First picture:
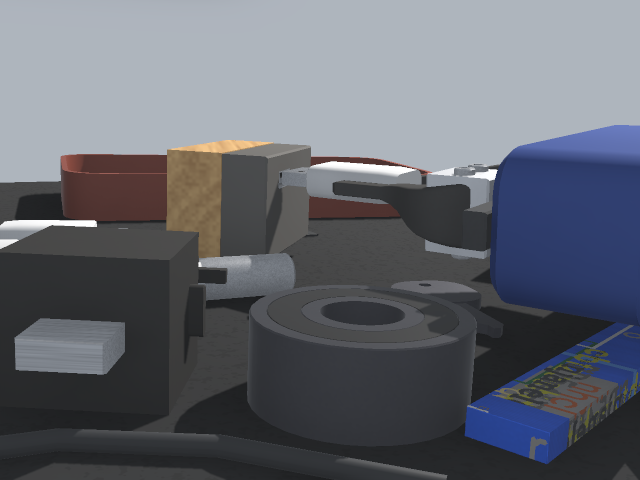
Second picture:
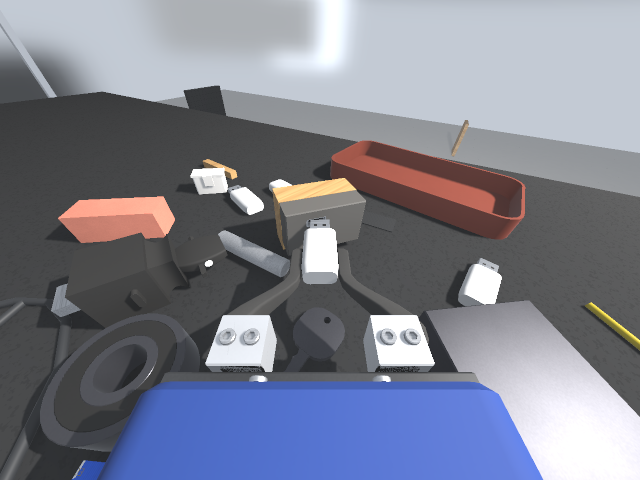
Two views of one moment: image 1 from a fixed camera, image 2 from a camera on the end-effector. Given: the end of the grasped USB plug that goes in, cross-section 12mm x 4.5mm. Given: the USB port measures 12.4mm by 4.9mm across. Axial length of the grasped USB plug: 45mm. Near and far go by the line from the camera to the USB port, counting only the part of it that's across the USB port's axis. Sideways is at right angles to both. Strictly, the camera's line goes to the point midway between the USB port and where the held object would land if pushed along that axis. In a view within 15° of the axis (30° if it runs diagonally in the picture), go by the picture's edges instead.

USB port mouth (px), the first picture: [284, 178]
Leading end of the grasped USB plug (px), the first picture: [292, 175]
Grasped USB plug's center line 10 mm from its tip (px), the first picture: [316, 178]
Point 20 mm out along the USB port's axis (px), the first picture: [342, 182]
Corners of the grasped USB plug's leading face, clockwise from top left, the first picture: [281, 171], [302, 167], [303, 179], [281, 185]
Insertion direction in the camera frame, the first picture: [-0.97, -0.08, 0.23]
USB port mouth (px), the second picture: [316, 221]
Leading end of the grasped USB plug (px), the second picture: [319, 222]
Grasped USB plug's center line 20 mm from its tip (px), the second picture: [319, 243]
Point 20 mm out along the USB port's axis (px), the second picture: [328, 241]
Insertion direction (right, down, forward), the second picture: [-0.37, -0.64, 0.67]
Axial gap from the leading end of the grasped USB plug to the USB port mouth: 2 mm
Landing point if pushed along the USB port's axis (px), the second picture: [318, 220]
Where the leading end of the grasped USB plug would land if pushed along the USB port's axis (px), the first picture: [285, 175]

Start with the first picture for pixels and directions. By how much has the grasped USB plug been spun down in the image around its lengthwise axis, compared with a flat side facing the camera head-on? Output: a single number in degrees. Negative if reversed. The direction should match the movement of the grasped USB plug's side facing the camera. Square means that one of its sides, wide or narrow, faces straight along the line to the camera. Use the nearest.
11

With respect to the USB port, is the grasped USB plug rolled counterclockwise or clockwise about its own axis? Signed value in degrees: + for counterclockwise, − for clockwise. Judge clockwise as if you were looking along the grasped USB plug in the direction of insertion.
4

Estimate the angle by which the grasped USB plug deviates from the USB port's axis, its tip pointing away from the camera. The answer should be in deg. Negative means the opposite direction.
22

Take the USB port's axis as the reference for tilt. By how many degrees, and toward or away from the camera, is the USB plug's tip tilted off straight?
22 degrees, away from the camera.

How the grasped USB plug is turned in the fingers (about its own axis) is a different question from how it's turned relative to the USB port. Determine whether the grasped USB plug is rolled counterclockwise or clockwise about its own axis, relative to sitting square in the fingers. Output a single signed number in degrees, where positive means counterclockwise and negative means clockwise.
1

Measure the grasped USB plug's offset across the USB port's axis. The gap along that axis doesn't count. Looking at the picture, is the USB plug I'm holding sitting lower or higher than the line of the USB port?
higher

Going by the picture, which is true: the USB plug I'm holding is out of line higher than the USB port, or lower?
higher

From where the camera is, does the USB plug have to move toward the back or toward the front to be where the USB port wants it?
front

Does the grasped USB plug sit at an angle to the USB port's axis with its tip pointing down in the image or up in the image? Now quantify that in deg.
1 deg up
